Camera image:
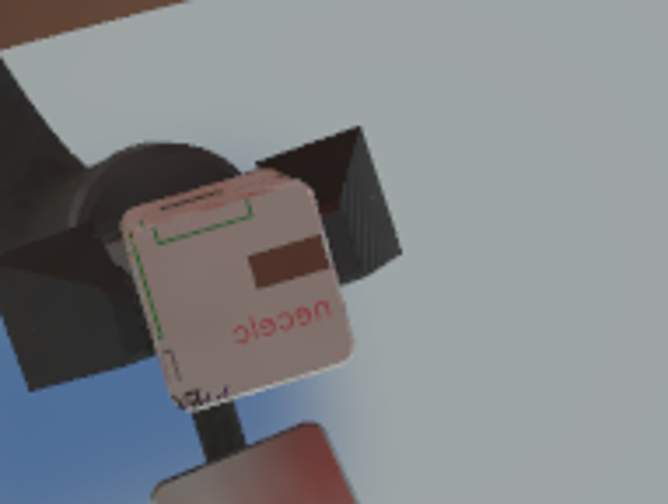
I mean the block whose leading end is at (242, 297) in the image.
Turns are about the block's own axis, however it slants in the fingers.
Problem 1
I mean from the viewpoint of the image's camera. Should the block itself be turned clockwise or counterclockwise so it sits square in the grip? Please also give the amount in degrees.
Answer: counterclockwise, 3 degrees
